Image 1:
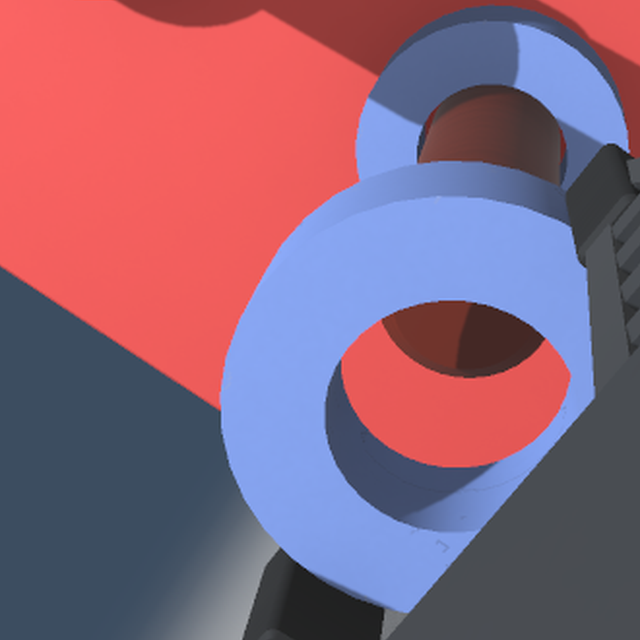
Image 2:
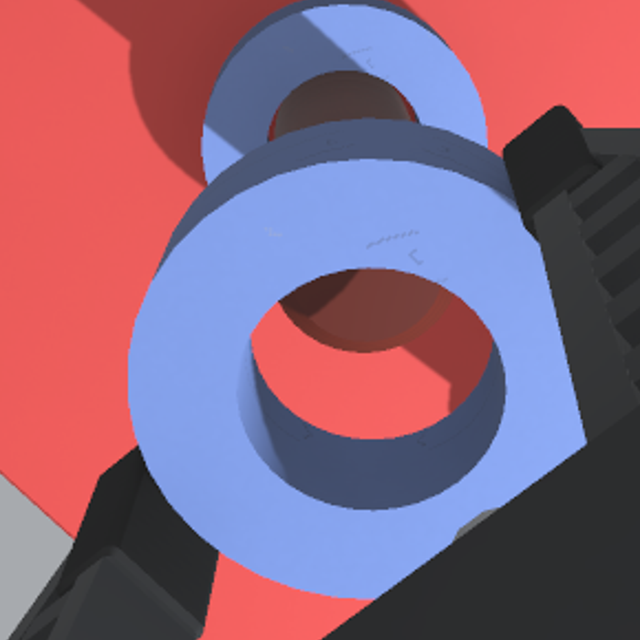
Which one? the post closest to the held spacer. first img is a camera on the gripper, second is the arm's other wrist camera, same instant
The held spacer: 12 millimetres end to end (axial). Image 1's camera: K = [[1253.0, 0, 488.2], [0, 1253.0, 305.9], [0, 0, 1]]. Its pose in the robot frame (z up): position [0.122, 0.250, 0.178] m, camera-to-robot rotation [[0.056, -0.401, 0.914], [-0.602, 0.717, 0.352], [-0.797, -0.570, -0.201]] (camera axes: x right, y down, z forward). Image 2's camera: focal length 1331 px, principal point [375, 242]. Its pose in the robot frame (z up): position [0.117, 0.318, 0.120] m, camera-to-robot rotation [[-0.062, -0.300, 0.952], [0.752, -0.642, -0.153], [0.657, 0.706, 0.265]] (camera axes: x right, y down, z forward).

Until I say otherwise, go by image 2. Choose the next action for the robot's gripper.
Swing the held spacer's back end 4 deg right and 2 deg toward the camera, pivoting on its leading end. Then push it straight on.
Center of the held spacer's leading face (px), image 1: [456, 364]
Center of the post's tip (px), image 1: [465, 304]
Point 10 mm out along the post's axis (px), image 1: [457, 346]
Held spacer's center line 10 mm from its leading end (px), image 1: [452, 411]
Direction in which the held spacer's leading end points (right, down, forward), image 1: [0.00, -0.35, 0.94]
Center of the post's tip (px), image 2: [366, 270]
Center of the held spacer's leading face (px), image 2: [372, 331]
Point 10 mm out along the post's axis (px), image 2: [373, 305]
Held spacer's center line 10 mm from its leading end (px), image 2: [371, 383]
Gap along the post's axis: 14.9 mm
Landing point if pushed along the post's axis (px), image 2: [362, 275]
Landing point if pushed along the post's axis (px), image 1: [467, 299]
